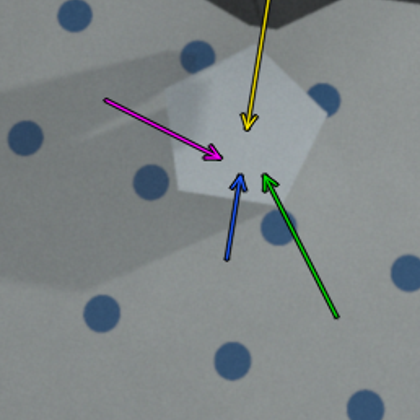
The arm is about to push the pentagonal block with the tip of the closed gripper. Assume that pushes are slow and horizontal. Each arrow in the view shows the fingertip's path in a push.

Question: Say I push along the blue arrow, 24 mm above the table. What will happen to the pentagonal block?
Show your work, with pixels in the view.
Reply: The push goes from [226, 259] to [240, 176].
In the view, it goes mostly up.
The center of mass is at [245, 135].
The push's line passes through the center of mass.
Pushing up, through the center of mass, slides it with almost no turn.
Answer: It slides along with almost no turn.
